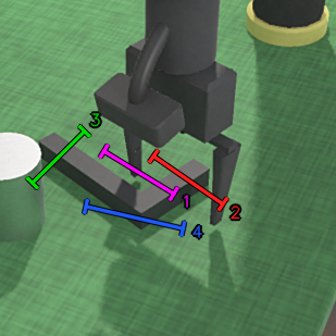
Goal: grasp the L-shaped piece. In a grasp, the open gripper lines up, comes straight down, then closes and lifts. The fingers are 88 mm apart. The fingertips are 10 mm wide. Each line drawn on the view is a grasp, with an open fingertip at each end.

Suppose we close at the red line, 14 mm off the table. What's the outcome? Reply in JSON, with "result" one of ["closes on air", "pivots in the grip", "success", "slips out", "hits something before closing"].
{"result": "success"}
